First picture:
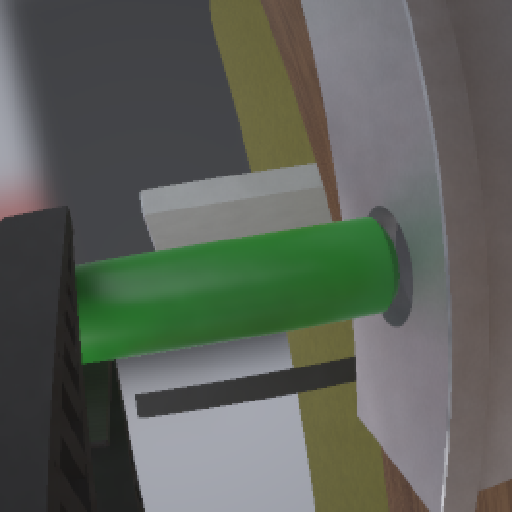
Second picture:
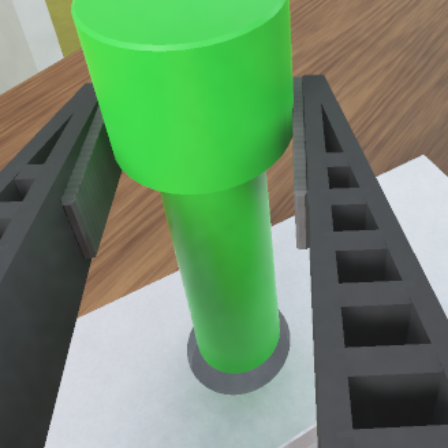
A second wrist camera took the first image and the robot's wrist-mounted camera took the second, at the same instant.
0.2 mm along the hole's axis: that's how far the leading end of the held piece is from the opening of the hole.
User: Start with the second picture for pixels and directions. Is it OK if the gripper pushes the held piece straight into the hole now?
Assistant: Yes. It's lined up and straight, so slide it straight in.

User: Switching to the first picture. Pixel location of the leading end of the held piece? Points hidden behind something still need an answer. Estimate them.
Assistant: (384, 263)

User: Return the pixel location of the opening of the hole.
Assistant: (386, 266)

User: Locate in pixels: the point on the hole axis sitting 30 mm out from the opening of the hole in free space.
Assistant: (229, 294)

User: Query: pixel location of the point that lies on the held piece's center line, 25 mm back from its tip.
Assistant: (255, 285)

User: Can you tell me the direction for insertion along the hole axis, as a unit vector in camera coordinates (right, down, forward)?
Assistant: [0.98, -0.16, -0.07]

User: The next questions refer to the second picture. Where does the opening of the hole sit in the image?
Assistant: (239, 341)

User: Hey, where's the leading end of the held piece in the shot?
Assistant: (239, 337)

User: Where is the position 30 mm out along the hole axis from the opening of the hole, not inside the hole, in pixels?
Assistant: (224, 257)

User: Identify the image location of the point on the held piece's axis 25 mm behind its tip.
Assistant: (228, 268)

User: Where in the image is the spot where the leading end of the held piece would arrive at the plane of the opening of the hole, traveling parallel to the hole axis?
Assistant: (239, 337)

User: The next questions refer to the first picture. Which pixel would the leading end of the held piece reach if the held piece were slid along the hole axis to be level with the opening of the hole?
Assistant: (384, 263)
